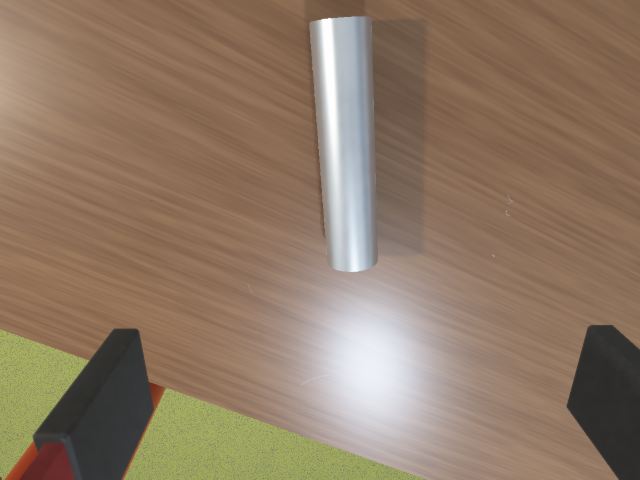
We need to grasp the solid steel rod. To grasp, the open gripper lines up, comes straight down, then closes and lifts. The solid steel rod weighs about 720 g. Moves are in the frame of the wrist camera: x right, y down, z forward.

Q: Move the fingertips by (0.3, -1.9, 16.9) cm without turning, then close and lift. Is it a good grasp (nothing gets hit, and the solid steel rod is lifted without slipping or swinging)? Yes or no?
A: No
